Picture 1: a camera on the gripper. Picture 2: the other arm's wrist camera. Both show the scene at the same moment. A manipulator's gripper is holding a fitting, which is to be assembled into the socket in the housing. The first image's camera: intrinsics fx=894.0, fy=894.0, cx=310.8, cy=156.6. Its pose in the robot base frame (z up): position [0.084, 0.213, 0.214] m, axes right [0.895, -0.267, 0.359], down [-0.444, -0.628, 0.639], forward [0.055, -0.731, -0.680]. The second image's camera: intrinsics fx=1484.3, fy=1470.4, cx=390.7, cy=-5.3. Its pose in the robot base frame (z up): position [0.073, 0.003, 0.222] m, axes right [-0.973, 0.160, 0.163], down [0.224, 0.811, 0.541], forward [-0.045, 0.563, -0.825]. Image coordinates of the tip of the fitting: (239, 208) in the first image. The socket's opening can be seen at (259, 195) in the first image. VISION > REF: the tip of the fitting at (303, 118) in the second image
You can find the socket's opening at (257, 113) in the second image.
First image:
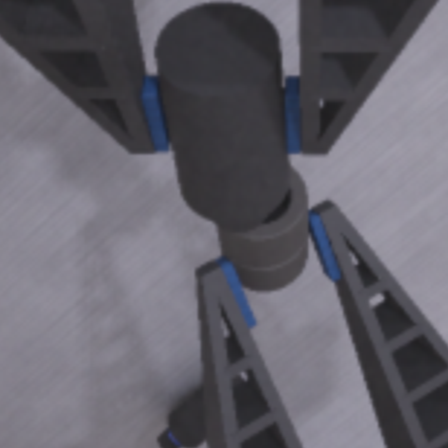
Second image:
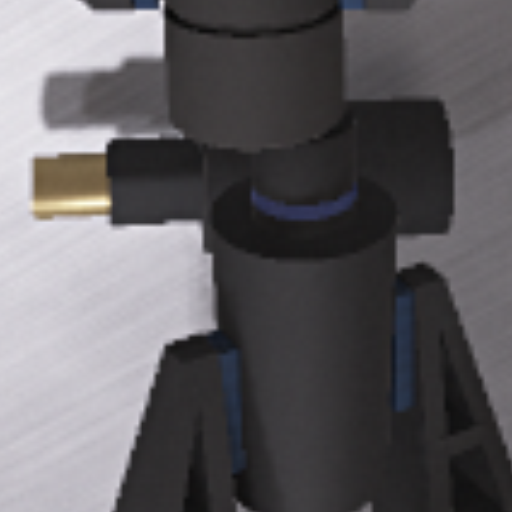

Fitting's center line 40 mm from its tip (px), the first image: (219, 62)
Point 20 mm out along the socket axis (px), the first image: (254, 133)
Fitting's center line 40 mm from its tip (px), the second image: (306, 445)
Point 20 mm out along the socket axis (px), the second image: (263, 287)
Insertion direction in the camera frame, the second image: [0.00, -0.94, -0.34]
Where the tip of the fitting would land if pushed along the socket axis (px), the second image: (302, 115)
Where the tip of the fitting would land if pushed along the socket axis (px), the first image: (239, 209)

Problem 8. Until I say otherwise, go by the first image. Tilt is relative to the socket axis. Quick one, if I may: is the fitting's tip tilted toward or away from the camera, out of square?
Toward

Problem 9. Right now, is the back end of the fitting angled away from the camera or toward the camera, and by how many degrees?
Away from the camera, 2 degrees

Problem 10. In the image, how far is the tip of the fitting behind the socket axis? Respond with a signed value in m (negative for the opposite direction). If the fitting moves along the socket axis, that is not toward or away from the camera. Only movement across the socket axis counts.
-0.0023

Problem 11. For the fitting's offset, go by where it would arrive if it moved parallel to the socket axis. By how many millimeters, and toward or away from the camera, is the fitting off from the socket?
2.3 mm toward the camera.
